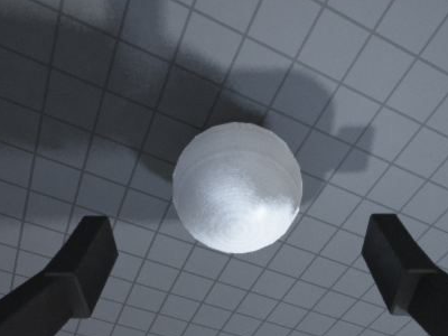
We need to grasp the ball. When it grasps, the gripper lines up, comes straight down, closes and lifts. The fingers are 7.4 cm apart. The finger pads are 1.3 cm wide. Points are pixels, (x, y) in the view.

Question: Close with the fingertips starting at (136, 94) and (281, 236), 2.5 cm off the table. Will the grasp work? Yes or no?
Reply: Yes
